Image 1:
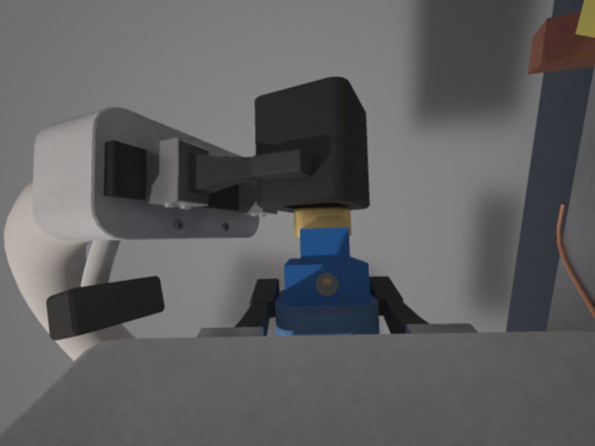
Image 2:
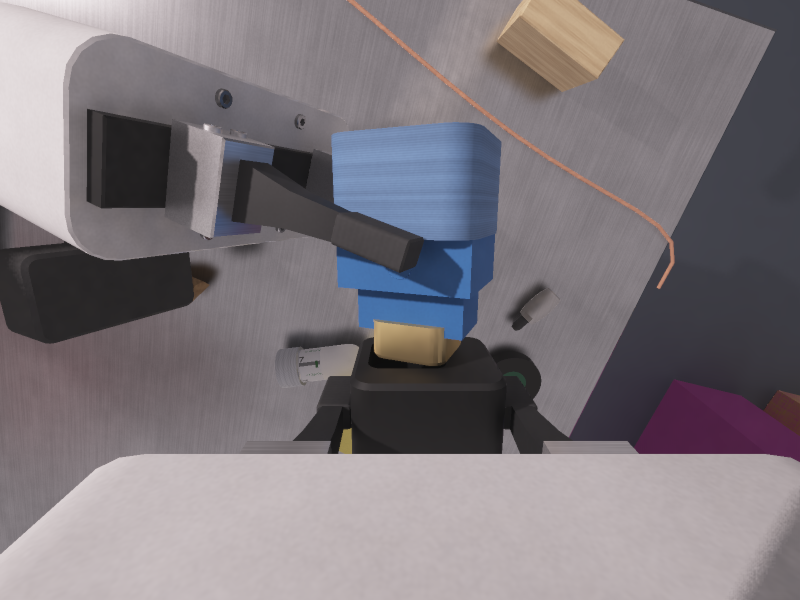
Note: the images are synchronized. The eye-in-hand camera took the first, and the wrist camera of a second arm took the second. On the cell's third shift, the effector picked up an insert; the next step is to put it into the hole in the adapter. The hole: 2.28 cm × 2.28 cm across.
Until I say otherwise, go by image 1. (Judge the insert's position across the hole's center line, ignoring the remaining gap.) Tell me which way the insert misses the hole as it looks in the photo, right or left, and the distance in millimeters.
Right, 1.4 millimeters
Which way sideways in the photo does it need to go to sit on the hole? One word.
left
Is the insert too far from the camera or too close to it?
Too far from the camera, by 3.4 mm.
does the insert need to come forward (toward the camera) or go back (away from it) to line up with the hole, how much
forward, 3.4 mm
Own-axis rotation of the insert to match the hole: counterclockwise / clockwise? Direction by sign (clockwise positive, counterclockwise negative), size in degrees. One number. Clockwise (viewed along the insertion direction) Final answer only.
-23
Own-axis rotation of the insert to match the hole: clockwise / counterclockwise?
counterclockwise
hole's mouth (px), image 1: [317, 206]
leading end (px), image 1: [320, 210]
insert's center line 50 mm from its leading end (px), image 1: [325, 331]
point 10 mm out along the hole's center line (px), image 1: [318, 231]
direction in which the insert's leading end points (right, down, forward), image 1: [-0.03, -1.00, 0.06]
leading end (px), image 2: [418, 349]
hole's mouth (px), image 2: [406, 353]
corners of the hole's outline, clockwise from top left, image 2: [372, 341], [440, 341], [448, 368], [366, 368]
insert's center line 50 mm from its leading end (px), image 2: [420, 180]
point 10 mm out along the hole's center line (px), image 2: [407, 322]
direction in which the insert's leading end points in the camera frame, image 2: [0.00, 0.97, 0.23]
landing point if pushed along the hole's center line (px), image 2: [418, 353]
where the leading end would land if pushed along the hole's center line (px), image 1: [320, 207]
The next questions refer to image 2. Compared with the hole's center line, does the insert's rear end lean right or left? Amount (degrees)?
0 deg
